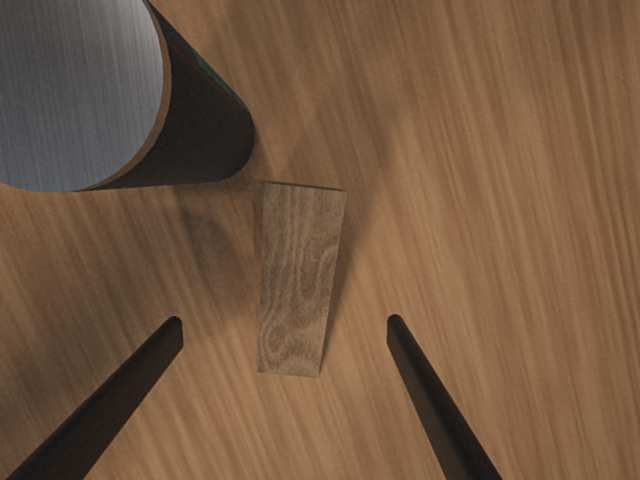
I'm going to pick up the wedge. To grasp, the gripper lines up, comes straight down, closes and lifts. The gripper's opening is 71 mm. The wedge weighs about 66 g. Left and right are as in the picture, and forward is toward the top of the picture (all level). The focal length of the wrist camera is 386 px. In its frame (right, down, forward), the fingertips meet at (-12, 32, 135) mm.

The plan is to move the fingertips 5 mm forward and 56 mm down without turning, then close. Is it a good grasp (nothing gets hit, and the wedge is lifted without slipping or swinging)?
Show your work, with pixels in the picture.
Open fingertips: (220, 277) and (364, 276)
Their height above the table: 37 mm
Way in: clear.
Between the pads: nothing. They close 3 mm short of it.
Answer: No

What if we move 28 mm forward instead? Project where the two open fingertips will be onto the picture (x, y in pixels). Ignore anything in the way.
(178, 255) and (388, 254)

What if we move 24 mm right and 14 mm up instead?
(246, 350) and (470, 348)
